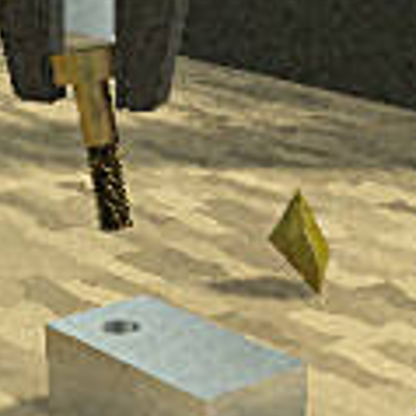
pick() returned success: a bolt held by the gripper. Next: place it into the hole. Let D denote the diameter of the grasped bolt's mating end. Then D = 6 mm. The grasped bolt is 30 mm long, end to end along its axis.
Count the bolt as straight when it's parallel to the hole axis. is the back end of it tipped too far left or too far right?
left
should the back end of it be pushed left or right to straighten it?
right
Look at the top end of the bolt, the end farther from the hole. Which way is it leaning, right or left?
Left
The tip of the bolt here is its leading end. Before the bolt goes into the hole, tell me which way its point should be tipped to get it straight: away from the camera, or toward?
Away
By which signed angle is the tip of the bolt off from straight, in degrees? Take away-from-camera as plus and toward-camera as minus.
-7°
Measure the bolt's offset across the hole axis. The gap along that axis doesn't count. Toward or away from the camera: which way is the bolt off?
Toward the camera
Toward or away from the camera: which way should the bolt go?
Away from the camera
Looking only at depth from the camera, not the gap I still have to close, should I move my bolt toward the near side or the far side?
Toward the far side.
